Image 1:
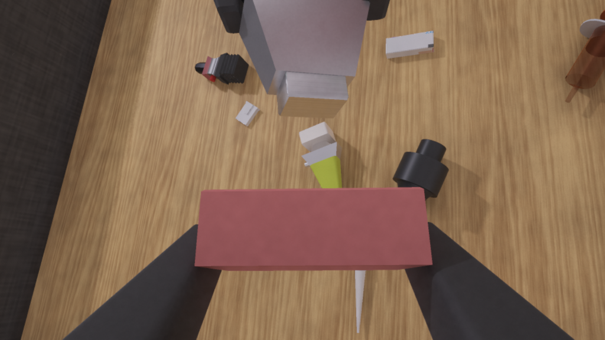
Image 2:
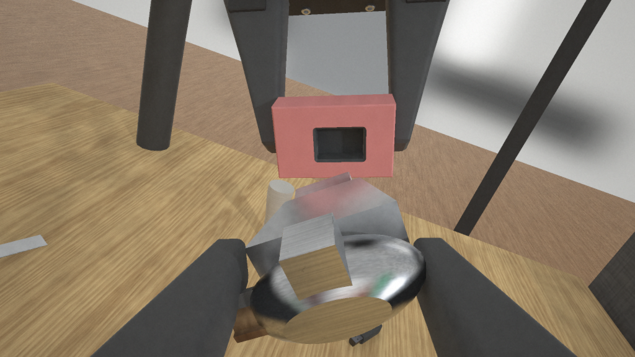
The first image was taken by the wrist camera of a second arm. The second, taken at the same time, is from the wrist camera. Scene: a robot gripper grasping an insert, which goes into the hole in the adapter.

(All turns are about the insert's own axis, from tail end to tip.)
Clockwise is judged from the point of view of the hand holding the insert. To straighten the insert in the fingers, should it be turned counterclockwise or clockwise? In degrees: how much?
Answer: Clockwise, 19°
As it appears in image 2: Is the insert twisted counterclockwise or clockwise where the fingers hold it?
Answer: Counterclockwise
